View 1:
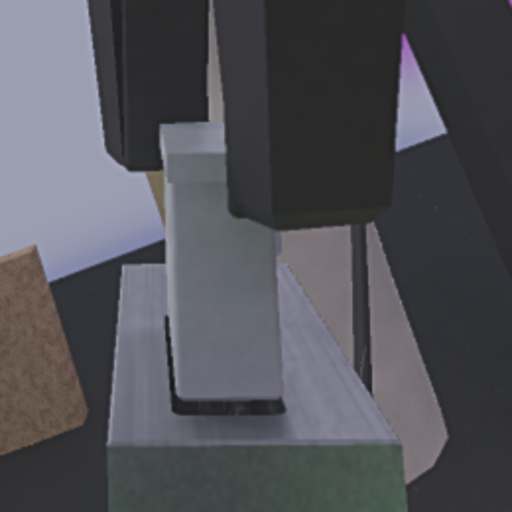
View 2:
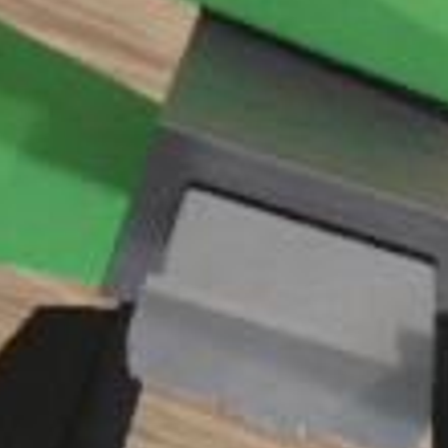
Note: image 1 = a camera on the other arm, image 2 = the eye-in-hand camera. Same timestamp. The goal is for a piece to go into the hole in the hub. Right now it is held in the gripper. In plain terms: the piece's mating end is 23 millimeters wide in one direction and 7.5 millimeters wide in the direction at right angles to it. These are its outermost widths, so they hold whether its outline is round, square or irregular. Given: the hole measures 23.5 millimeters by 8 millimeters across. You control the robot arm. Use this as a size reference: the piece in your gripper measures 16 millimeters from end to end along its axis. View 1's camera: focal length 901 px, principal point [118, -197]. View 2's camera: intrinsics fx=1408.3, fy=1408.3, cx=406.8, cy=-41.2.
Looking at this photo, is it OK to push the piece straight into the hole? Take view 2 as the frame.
Yes. It's lined up and straight, so push it straight in.
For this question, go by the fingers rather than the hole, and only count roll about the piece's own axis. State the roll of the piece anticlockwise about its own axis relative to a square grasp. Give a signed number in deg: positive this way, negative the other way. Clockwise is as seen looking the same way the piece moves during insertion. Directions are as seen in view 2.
-18.3
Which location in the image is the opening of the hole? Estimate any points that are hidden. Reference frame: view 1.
[216, 356]
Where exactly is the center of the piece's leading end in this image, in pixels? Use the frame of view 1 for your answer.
[217, 347]
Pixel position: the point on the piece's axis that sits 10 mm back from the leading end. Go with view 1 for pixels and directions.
[212, 214]
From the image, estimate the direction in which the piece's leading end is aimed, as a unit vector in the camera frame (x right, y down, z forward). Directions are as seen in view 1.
[0.02, 0.97, -0.25]
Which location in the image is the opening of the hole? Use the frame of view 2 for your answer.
[300, 255]
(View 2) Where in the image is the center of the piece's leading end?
[299, 260]
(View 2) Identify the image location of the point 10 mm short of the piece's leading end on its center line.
[288, 328]
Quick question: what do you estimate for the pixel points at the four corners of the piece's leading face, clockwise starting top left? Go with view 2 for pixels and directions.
[186, 185], [437, 265], [408, 332], [162, 255]
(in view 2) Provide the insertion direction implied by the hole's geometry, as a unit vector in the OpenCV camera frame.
[0.02, -0.35, 0.94]
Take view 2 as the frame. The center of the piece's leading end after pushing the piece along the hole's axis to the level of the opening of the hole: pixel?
[300, 256]
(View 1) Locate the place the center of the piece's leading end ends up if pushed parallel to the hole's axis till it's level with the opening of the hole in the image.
[218, 356]
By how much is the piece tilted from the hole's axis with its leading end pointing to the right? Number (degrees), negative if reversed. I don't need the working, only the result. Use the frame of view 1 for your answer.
0.2
